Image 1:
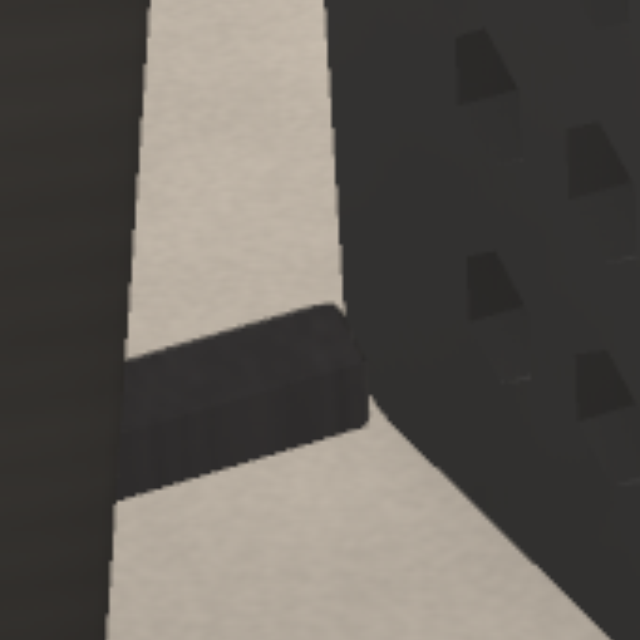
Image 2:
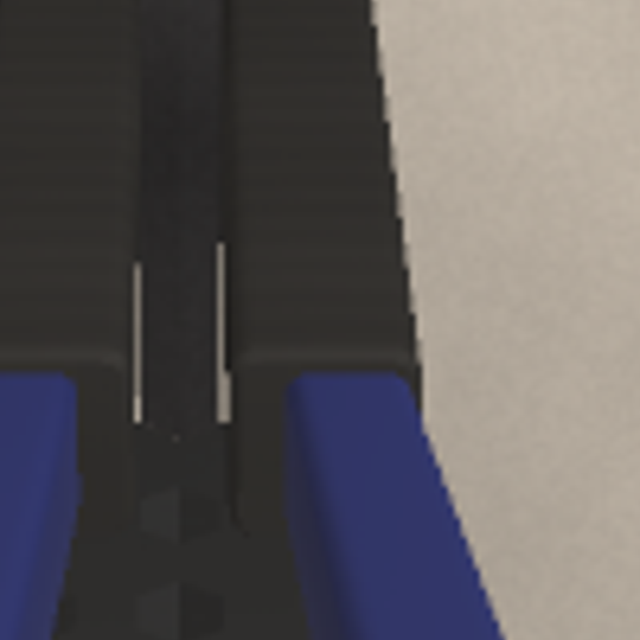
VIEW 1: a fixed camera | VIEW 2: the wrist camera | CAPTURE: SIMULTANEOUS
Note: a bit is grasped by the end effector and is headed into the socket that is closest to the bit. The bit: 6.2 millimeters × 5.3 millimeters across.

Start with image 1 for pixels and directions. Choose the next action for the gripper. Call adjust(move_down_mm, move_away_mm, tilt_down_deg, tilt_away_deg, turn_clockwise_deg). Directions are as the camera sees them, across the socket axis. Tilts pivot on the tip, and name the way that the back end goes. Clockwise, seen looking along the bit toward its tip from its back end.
adjust(0.0, 0.0, 0, 0, 0)
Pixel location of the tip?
(343, 364)
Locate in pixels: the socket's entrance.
(498, 317)
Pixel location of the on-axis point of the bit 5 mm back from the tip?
(235, 396)
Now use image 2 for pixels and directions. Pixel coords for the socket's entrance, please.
(180, 514)
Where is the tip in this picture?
(181, 416)
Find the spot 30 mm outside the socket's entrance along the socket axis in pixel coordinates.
(180, 102)
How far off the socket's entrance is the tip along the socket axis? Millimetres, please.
7.3 mm
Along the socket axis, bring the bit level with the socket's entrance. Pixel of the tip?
(181, 514)
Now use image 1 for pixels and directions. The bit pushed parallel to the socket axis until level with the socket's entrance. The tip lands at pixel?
(498, 317)
